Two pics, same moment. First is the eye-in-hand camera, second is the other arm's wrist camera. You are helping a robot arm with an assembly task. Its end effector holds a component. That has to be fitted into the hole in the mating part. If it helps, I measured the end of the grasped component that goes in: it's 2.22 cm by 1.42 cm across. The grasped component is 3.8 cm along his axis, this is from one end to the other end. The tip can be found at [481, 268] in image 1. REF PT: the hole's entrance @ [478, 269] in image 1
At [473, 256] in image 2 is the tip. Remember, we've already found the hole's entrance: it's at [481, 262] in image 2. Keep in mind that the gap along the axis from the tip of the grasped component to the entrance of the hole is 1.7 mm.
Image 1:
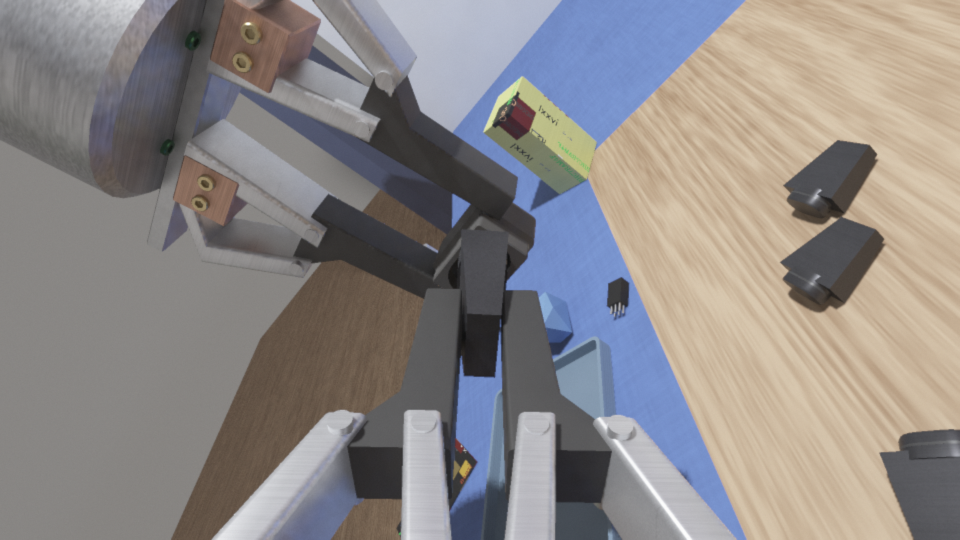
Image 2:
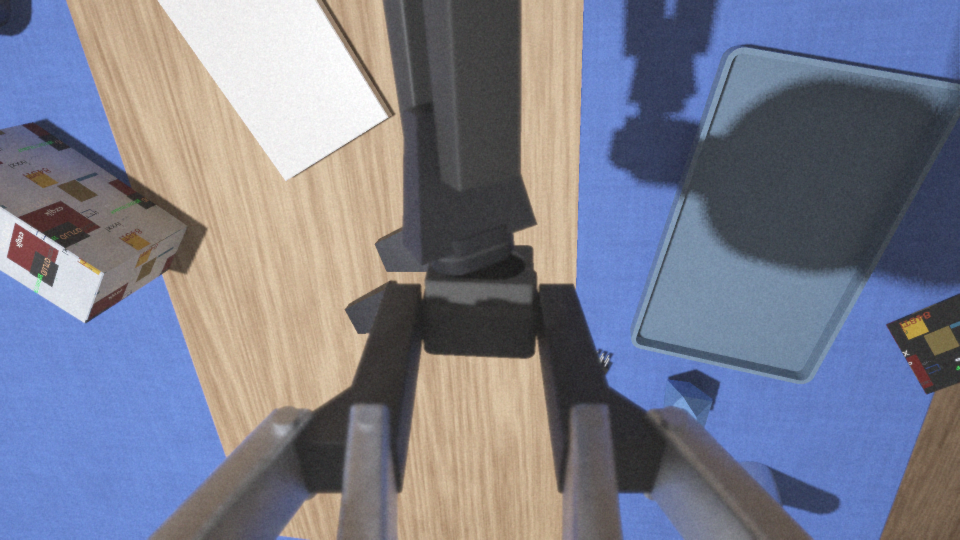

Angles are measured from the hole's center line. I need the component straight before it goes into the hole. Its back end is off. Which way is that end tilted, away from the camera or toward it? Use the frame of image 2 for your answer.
Away from the camera.

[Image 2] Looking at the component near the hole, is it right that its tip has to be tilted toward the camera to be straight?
No

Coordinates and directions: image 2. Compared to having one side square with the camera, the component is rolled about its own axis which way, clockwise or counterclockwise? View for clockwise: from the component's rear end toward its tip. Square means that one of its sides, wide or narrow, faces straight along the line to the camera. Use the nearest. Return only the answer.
Counterclockwise

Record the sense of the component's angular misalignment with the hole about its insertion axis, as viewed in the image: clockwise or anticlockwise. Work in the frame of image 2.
anticlockwise

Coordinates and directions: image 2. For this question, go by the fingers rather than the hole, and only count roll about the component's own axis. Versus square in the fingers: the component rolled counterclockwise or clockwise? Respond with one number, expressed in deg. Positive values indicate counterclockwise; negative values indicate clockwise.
-2.8

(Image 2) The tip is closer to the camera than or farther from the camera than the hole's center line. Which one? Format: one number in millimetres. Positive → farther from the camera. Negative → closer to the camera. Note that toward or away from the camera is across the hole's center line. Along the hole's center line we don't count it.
0.2
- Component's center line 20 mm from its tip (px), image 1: [481, 304]
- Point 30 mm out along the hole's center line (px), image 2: [481, 150]
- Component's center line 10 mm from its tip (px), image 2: [467, 220]
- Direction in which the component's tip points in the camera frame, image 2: [0.13, 0.85, 0.50]
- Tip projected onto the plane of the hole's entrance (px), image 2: [473, 261]
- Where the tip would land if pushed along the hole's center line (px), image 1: [482, 265]
